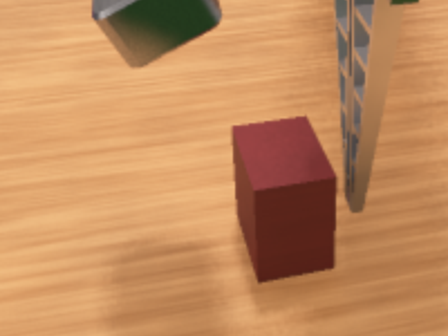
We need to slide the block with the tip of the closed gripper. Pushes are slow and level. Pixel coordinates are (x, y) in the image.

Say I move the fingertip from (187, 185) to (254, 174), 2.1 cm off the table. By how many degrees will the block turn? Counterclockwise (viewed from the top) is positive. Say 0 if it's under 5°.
-18
